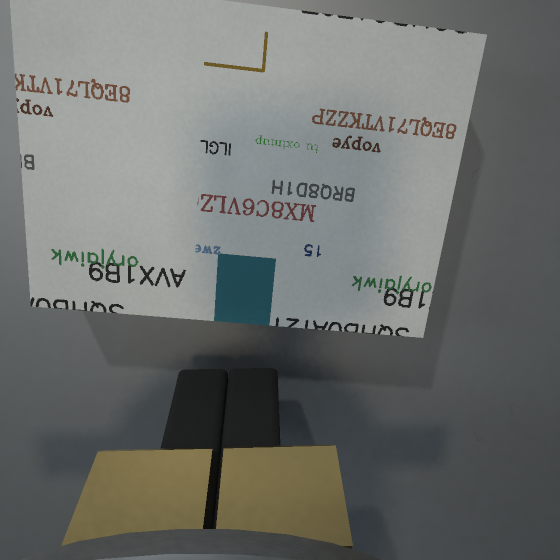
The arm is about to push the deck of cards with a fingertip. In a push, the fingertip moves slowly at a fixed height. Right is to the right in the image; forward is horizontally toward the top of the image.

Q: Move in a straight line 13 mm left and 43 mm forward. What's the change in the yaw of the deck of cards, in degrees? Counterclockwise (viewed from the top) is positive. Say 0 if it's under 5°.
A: -14

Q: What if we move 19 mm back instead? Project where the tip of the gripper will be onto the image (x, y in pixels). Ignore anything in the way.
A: (232, 455)
